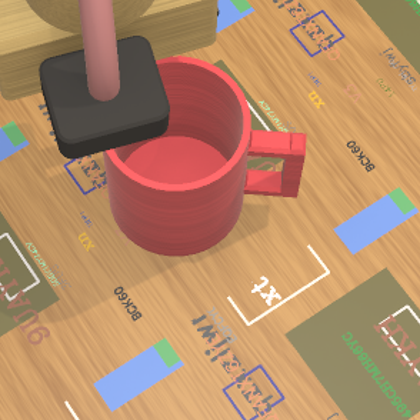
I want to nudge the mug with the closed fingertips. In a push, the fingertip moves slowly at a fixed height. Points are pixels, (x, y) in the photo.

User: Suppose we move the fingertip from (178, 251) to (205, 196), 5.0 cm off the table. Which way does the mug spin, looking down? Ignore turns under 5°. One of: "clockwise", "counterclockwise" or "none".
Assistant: counterclockwise
